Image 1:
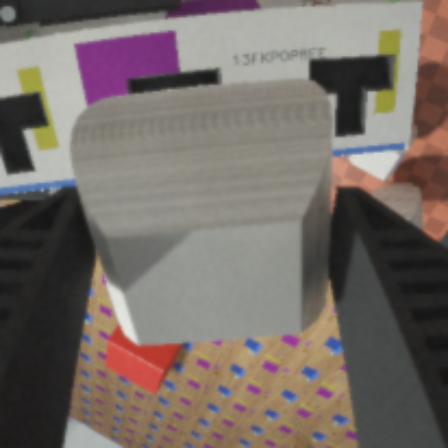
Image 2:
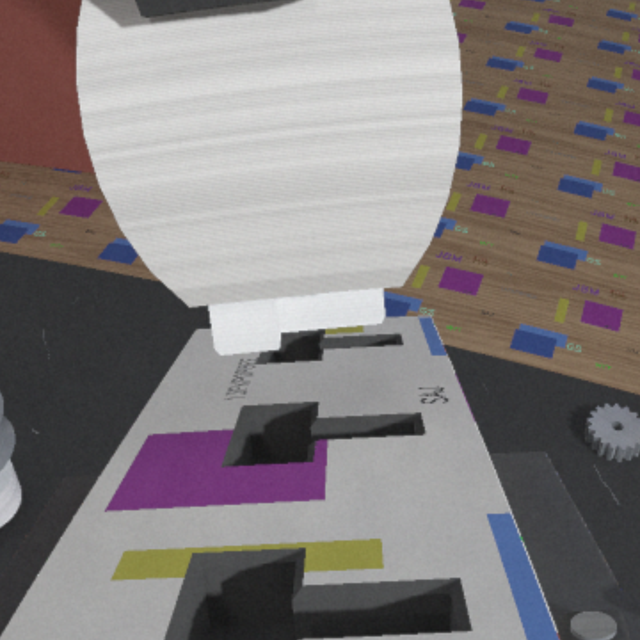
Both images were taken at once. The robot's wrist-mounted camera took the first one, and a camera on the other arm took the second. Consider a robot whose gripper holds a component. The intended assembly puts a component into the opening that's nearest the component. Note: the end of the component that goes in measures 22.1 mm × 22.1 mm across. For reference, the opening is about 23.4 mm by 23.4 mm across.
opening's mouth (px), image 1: x=178, y=114
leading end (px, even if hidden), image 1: x=211, y=123
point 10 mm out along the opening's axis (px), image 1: x=179, y=131
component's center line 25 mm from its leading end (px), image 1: x=211, y=176
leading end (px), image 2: x=303, y=324
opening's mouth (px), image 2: x=327, y=428
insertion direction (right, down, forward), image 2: [0.07, 0.91, 0.40]
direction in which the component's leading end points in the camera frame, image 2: [0.10, 0.88, 0.46]
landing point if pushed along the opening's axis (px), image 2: x=309, y=410
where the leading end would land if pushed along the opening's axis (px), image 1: x=208, y=102

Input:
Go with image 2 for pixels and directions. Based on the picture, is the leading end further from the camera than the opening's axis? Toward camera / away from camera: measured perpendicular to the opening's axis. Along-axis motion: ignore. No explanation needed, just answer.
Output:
yes

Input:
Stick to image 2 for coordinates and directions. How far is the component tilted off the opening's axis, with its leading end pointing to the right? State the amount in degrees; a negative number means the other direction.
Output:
2

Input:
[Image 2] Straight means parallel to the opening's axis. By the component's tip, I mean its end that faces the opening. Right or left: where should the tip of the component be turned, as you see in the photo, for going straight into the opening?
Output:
left

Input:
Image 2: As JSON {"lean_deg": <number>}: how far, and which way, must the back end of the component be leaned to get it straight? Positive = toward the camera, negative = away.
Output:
{"lean_deg": -4}

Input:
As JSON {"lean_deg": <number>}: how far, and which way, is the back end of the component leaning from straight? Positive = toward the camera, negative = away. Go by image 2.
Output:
{"lean_deg": 4}
